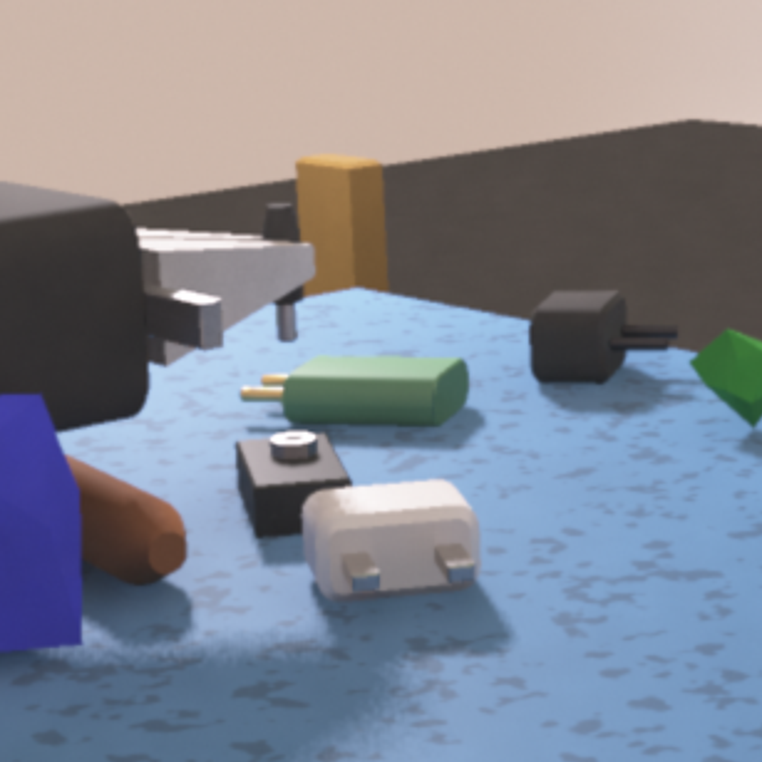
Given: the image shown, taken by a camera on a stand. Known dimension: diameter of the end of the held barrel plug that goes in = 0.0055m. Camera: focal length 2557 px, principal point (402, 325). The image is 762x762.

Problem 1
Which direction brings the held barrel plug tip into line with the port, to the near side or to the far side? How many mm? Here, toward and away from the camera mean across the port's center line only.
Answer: Hard to tell from this view: somewhere between 6.0 mm to the near side and 6.0 mm to the far side. I'd look again from closer, or from another side.
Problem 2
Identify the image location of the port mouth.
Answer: (293, 438)
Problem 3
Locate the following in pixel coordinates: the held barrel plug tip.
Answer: (287, 341)
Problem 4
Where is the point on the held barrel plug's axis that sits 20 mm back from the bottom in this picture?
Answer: (283, 267)
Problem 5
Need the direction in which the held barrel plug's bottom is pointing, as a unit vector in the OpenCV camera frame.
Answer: [0.05, 0.98, 0.19]
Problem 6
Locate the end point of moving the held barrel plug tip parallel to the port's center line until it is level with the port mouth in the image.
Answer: (292, 438)
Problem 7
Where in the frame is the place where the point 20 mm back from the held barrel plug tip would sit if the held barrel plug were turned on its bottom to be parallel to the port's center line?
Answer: (283, 267)
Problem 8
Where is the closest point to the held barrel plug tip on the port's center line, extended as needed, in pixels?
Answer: (287, 341)
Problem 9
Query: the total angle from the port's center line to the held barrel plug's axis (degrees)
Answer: 0.0
